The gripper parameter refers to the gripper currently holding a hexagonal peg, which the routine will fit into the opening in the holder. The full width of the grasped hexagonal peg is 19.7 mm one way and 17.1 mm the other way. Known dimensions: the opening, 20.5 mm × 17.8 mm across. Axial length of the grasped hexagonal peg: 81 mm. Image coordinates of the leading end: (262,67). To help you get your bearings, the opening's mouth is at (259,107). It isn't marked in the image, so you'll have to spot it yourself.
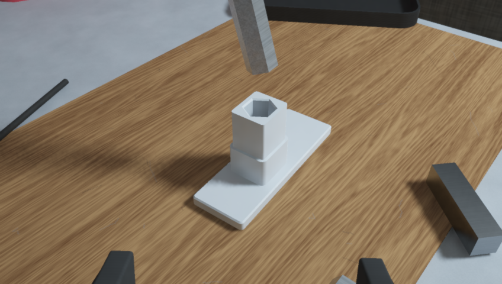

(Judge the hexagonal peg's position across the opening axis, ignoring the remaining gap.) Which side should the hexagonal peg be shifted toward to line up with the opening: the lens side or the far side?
the lens side

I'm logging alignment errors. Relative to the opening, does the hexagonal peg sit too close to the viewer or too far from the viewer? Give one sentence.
It sits too far from the viewer.
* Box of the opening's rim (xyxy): [244, 99, 274, 116]
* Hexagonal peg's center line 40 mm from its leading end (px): (246,3)
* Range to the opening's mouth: 29.1 cm

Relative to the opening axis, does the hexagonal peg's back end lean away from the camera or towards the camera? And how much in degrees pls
Away, 8°

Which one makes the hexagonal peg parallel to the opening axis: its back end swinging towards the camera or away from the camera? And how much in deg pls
Towards, 8°
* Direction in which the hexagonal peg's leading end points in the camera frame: [0.24, 0.82, 0.52]
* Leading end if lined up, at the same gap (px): (260,73)

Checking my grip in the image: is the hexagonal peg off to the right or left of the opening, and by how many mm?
Right, 1.3 mm

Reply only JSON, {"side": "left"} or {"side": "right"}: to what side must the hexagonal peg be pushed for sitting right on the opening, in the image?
{"side": "left"}
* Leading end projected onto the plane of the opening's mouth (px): (261,101)
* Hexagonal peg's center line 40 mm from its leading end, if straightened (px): (263,4)

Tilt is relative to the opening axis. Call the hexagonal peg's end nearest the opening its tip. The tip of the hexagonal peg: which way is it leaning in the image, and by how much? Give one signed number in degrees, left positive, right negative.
-14°
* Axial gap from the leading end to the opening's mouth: 25.2 mm
